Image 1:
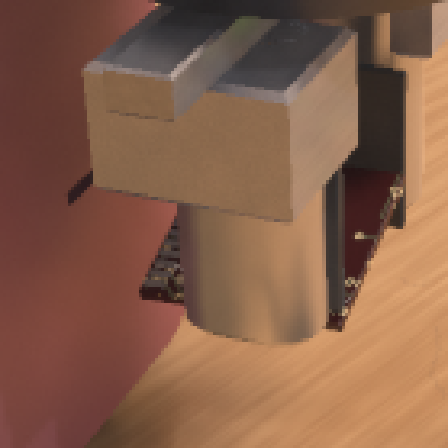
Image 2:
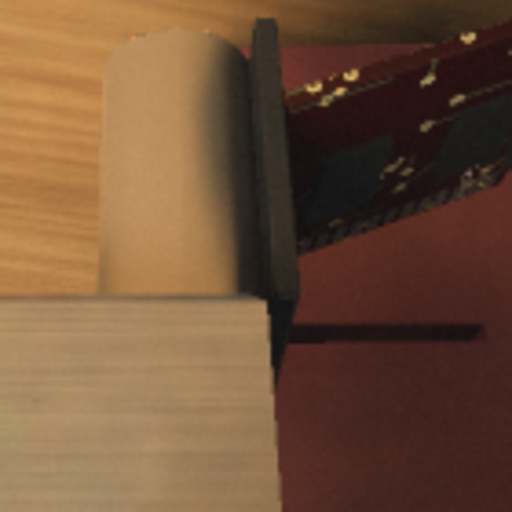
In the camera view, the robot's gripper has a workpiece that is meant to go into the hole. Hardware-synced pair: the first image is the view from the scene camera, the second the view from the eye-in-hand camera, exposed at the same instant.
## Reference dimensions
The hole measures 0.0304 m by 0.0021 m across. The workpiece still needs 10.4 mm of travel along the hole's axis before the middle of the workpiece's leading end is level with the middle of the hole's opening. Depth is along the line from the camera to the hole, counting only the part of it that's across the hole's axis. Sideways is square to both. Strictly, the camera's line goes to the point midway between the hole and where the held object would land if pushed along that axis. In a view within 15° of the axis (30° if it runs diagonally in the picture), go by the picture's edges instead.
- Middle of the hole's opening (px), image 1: [112, 156]
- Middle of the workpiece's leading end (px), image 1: [175, 220]
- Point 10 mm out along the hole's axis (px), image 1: [172, 162]
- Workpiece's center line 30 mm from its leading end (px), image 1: [357, 248]
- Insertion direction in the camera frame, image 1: [-0.95, -0.15, 0.26]
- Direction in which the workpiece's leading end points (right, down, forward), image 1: [-0.94, -0.18, 0.28]
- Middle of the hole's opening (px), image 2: [348, 333]
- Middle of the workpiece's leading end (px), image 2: [374, 222]
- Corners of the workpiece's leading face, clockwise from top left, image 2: [244, 261], [492, 173], [499, 185], [250, 274]
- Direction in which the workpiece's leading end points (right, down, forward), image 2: [-0.02, 0.55, 0.83]
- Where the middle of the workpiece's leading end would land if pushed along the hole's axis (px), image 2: [361, 261]
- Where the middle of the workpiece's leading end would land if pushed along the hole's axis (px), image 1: [114, 213]
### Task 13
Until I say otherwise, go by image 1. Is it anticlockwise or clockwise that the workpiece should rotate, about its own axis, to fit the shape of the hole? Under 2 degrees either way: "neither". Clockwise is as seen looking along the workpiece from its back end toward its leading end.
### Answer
Clockwise
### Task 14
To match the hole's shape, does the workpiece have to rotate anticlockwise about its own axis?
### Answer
No
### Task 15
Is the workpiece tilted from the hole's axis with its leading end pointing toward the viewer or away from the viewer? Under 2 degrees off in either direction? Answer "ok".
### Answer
ok
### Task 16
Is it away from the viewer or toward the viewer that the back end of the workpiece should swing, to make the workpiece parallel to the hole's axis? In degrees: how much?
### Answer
Away, 1 degree
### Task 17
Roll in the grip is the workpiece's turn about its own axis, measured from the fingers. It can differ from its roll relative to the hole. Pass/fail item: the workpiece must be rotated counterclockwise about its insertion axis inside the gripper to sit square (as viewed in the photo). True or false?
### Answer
False
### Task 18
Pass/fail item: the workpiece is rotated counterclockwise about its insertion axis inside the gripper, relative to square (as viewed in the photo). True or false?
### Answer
True
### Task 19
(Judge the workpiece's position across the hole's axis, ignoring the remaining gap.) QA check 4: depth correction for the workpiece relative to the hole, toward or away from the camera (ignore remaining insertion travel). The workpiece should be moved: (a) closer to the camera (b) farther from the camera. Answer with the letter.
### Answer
a
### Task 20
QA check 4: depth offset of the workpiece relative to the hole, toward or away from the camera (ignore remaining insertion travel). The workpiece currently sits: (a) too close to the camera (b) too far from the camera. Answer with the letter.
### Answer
b
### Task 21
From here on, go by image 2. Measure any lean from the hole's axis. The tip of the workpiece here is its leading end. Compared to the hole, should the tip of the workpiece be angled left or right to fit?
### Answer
Right.
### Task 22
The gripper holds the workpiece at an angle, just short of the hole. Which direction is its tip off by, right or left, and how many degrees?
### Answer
Left, 2 degrees
